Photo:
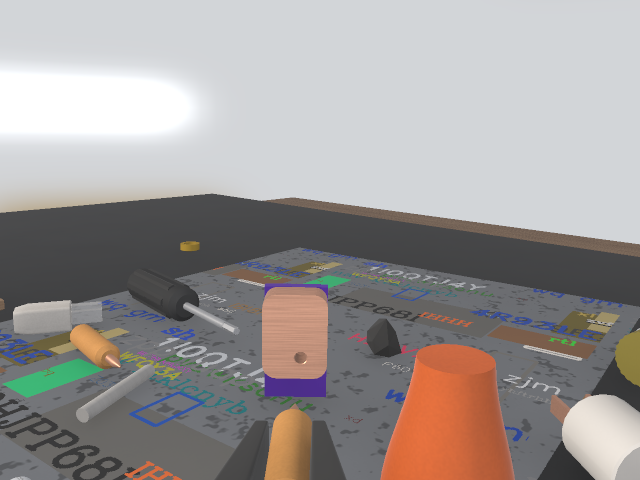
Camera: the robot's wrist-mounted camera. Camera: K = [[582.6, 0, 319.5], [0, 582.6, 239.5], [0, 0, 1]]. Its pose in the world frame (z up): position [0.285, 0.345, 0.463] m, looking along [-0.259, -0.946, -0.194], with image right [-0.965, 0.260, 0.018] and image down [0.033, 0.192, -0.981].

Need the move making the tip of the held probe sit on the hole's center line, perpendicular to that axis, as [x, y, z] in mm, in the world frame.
[-0.5, 0.1, -2.5]
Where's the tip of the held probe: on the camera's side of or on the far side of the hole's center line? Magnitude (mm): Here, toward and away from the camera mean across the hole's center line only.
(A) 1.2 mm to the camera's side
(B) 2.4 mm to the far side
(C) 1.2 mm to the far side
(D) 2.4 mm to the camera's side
D
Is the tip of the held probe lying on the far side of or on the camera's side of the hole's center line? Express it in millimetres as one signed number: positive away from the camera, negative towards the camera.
-2.4
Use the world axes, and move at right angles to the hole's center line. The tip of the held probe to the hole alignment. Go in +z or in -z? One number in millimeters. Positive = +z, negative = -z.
-2.5
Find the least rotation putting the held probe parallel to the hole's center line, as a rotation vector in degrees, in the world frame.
[-1, 0, 0]
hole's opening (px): (300, 358)
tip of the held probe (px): (295, 404)
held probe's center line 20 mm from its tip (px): (291, 437)
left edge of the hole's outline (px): (294, 357)
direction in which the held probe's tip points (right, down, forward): [0.00, -0.18, 0.98]
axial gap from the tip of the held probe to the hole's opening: 41.9 mm
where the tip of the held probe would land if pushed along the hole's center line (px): (299, 352)
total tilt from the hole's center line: 1.0 degrees
